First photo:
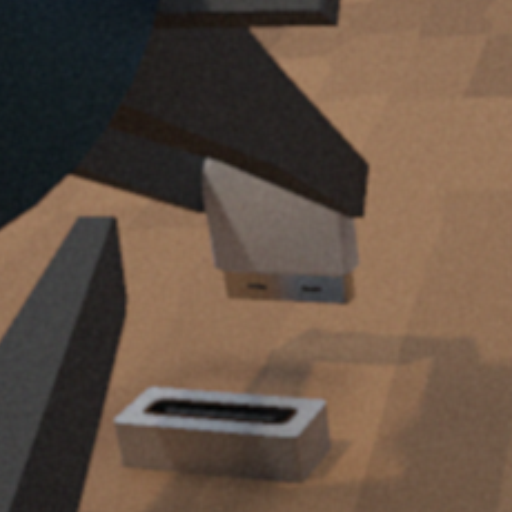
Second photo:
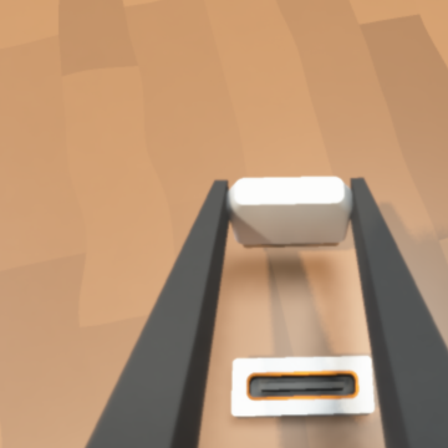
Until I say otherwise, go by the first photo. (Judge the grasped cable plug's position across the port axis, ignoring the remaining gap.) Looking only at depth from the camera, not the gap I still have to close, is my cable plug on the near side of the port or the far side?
It's on the far side.

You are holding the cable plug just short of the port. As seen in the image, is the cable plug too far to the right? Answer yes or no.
Yes

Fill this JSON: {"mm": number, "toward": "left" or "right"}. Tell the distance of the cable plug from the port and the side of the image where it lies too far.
{"mm": 18.3, "toward": "right"}

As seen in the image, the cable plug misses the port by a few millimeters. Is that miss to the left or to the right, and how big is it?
To the right, 18.3 mm
